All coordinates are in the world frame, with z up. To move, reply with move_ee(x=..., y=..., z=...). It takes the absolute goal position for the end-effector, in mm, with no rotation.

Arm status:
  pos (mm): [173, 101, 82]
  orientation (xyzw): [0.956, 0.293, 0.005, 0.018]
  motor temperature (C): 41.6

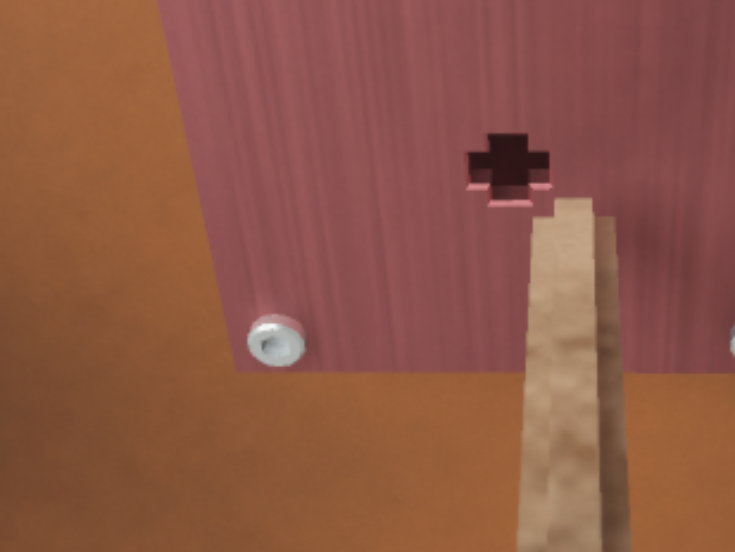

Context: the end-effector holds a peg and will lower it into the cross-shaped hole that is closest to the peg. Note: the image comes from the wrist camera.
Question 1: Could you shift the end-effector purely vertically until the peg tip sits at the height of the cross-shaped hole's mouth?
move_ee(x=173, y=101, z=74)
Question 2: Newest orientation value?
[0.956, 0.293, 0.005, 0.018]
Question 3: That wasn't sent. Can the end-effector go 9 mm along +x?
move_ee(x=182, y=101, z=82)
